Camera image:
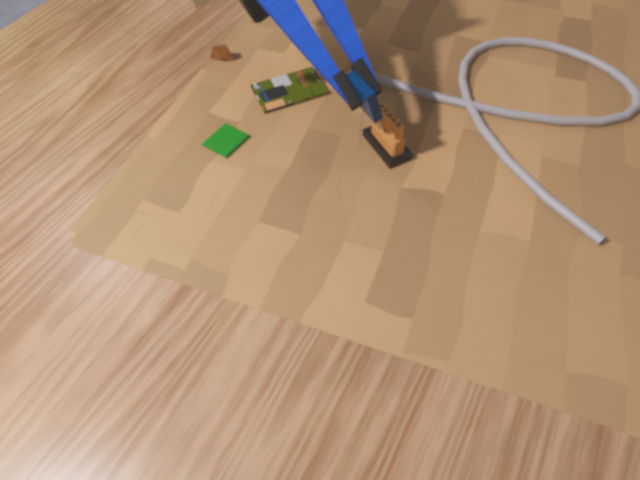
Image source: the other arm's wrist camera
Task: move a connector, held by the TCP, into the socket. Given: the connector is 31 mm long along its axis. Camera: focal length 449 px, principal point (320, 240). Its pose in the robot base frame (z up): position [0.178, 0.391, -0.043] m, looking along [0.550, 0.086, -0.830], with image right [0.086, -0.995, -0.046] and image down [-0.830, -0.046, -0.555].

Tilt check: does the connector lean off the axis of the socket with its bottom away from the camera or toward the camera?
Away
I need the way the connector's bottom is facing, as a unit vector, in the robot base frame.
[0.10, -0.27, -0.96]
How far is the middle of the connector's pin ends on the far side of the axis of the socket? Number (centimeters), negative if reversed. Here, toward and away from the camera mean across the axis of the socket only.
-0.89
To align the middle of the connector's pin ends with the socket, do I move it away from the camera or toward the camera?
Away
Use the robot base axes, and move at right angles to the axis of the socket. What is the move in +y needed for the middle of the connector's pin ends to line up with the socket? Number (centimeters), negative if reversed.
-1.19
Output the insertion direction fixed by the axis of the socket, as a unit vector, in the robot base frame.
[0.00, 0.00, -1.00]
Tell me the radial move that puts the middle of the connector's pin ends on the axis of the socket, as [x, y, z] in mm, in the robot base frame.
[8.3, -11.9, 0.0]
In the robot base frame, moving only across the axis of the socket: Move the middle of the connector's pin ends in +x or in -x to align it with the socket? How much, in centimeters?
+x, 0.83 cm
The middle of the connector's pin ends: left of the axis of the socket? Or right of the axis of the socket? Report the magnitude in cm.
Left, 1.15 cm
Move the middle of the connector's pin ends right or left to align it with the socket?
Right
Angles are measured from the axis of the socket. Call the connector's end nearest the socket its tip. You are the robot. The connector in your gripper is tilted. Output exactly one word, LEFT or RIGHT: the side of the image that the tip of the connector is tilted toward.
RIGHT
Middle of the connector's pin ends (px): (371, 119)
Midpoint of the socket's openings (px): (390, 114)
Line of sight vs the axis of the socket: 49°
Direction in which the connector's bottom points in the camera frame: [0.32, 0.46, 0.83]
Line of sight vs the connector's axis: 45°
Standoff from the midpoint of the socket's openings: 0.30 cm
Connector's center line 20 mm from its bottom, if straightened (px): (373, 94)
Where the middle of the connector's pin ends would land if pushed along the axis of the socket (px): (371, 123)
